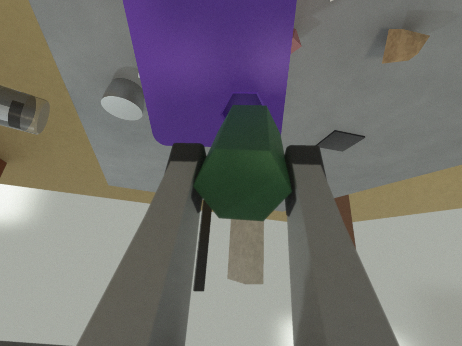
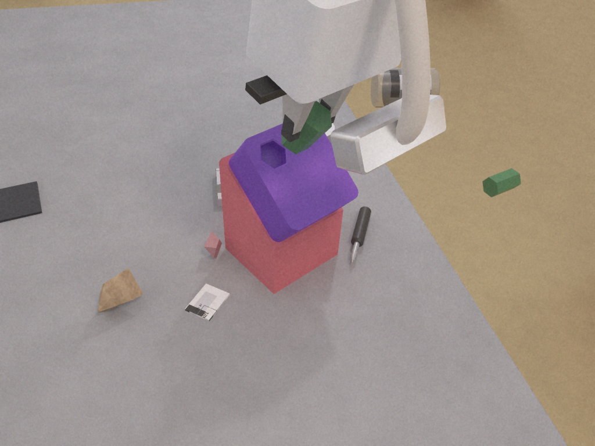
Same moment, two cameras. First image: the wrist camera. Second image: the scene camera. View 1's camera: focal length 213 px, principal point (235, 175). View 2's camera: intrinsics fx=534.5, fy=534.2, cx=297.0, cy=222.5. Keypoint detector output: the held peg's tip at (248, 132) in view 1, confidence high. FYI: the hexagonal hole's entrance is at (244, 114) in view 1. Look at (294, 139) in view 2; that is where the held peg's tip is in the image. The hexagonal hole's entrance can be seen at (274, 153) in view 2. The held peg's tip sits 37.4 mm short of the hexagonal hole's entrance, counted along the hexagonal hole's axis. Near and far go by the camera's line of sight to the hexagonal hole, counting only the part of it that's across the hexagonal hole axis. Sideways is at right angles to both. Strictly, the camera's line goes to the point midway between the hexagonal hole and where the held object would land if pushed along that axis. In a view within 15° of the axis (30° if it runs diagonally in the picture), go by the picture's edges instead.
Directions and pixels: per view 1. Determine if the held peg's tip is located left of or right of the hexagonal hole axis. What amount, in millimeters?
Right, 2.6 mm
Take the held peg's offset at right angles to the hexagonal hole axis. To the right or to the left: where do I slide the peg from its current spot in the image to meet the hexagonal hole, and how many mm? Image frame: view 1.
To the left, 2.6 mm
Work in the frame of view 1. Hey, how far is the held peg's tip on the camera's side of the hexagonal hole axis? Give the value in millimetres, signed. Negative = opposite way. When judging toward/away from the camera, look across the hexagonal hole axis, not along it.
+4.5
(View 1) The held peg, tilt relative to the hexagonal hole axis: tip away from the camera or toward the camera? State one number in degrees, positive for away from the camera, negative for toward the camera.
-0.7
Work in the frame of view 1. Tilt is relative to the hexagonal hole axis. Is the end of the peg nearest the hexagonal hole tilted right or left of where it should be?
right
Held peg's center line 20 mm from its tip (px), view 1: (245, 158)
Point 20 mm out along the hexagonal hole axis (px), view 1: (242, 127)
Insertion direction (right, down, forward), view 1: [0.07, -0.54, 0.84]
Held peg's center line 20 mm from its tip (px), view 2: (307, 126)
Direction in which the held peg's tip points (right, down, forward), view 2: [-0.44, 0.30, 0.85]
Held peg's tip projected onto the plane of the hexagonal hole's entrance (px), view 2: (274, 160)
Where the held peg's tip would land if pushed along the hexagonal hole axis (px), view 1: (250, 106)
